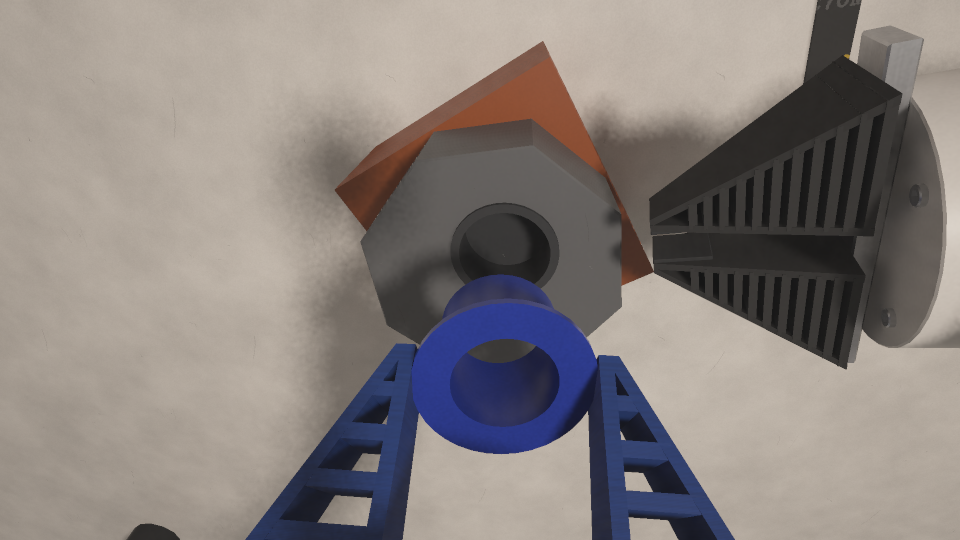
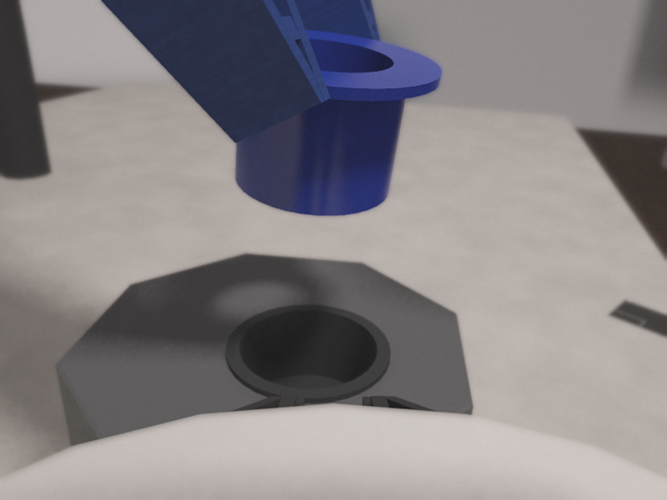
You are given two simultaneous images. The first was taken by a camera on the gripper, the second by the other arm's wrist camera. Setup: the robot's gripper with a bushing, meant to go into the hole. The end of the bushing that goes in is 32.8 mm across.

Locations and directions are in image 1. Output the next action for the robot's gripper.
Swing the bushing's tail end 5° to the left and 6° further from the camera, pivoting on its leading end. Then guide it straight in.
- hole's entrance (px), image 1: (504, 255)
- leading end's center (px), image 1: (499, 326)
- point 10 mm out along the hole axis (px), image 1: (503, 269)
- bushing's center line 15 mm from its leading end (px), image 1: (502, 357)
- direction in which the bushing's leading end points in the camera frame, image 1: [-0.03, -0.42, 0.91]
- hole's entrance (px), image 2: (308, 345)
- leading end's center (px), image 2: (312, 179)
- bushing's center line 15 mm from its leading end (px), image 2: (319, 110)
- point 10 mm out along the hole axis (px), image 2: (309, 309)
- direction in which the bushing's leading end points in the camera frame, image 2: [-0.11, 0.85, 0.51]
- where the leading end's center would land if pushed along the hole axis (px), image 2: (308, 345)
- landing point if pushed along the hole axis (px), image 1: (504, 255)
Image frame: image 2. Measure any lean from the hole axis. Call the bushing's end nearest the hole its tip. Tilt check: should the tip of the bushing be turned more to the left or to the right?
right
